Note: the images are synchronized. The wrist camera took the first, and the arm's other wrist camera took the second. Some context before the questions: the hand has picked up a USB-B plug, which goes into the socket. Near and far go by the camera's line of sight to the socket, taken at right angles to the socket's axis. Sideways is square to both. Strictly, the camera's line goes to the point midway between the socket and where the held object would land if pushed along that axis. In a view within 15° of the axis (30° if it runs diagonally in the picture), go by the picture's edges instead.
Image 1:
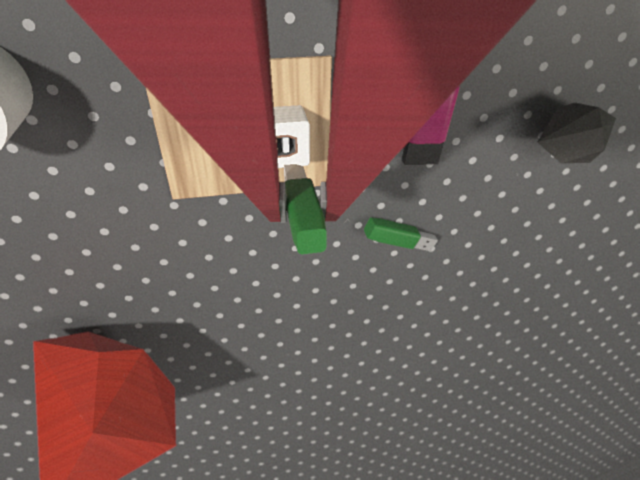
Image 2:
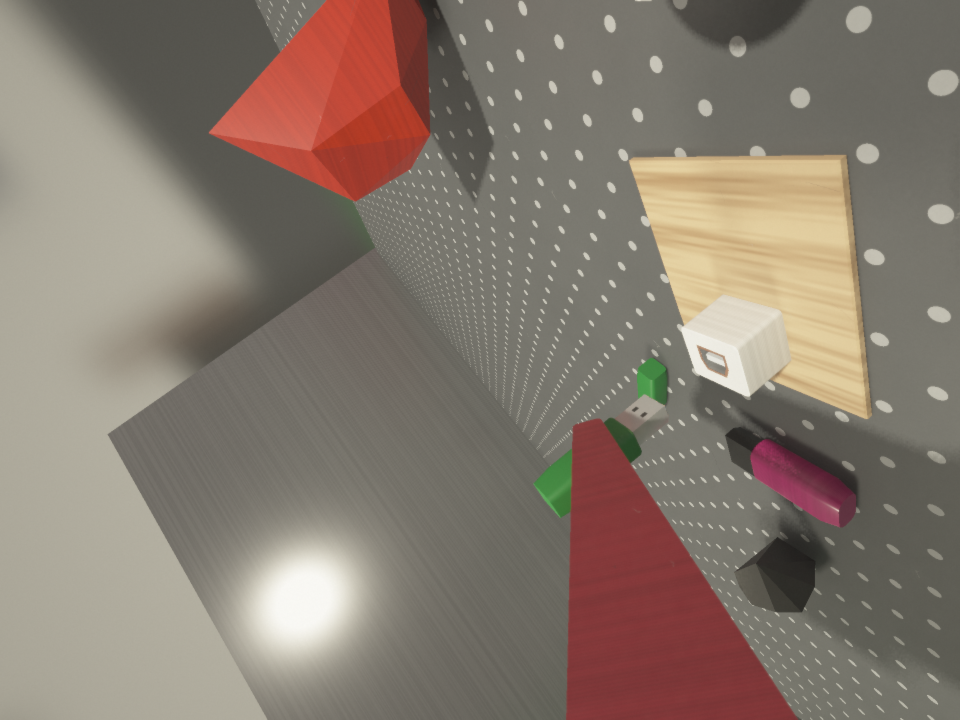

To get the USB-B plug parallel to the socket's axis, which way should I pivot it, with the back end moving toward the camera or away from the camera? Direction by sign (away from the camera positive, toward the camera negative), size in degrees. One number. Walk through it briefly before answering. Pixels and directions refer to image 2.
Tip at [658, 408]
30 mm back along its center line: [577, 475]
If it were straight, that would be at [577, 475]
The difference has a component of 0.0 px away from the camera
At about 0.54 px/mm, that's 0.0 / 0.54 = 0.0 mm
Its back end leans asin(0.0 / 30) = 0° that way
So: 0

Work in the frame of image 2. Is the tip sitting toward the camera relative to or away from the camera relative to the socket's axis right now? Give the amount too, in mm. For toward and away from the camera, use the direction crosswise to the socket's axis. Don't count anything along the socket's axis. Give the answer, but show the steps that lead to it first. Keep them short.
Image 2: tip at [658, 408], socket at [713, 361]
Image 1: tip at [293, 173], socket at [286, 146]
Let g be the gap along the axis, d the offset away from image 2's camera, and s the offset downward in image 2
s ≈ 0.1 mm
In image 2 it looks 19.3 mm out along the axis: 0.89 g + 0.46 d = 19.3
In image 1 it looks 0.1 mm across the axis (right is positive): 0.6 d + 0.8 s = 0.1
Solving: g = 21.7 mm, d = 0.0 mm
So: 0.0 mm

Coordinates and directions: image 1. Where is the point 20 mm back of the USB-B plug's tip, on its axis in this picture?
[301, 203]

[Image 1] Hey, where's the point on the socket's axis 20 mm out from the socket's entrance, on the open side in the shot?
[292, 170]

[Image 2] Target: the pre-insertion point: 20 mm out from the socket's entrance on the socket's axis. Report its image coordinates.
[662, 404]

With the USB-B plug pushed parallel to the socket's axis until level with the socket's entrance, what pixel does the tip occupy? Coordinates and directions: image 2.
[713, 362]

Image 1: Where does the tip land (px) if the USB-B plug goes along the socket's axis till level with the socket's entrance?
[286, 146]
